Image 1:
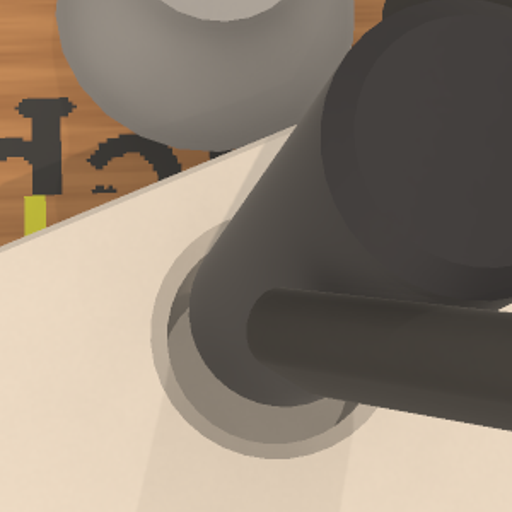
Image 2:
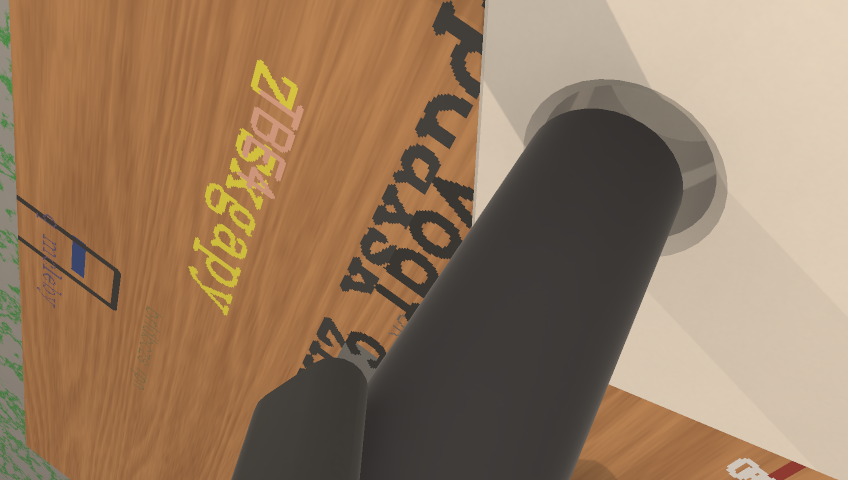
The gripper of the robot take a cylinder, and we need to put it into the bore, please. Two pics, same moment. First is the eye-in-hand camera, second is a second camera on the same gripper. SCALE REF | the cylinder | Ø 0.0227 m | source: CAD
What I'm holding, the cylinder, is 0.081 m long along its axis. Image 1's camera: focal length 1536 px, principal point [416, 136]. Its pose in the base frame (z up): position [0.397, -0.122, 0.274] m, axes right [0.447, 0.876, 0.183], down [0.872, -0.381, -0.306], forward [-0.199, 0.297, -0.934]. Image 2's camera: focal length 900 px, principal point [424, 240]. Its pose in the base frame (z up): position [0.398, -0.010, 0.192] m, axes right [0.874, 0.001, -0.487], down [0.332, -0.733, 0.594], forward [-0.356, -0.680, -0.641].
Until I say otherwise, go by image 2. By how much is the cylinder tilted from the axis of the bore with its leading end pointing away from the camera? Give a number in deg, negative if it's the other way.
4

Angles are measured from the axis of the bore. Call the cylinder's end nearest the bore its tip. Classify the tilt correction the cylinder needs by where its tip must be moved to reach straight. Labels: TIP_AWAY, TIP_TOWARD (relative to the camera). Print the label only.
TIP_TOWARD

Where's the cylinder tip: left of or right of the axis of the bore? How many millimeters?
1.8 mm left

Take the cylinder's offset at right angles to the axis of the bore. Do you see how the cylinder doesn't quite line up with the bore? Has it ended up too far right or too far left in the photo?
It's ended up too far left.

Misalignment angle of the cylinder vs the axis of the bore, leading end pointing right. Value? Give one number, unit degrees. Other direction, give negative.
-3

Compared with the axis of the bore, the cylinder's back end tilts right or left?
Right
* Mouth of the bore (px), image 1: [277, 331]
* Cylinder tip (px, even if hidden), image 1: [281, 313]
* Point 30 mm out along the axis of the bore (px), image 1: [306, 277]
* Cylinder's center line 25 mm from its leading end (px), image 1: [323, 276]
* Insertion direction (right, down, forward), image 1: [-0.18, 0.31, 0.93]
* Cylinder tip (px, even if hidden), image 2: [605, 172]
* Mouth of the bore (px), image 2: [619, 173]
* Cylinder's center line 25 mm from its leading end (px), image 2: [547, 280]
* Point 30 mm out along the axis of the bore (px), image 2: [534, 307]
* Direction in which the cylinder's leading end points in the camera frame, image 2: [0.42, -0.58, 0.70]
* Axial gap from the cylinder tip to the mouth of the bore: 2.1 mm
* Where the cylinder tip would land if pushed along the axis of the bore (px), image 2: [610, 164]
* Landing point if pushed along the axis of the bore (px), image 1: [279, 316]

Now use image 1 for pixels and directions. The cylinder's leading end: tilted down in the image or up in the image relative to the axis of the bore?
Up

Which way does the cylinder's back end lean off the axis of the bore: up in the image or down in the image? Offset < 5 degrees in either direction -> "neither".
neither
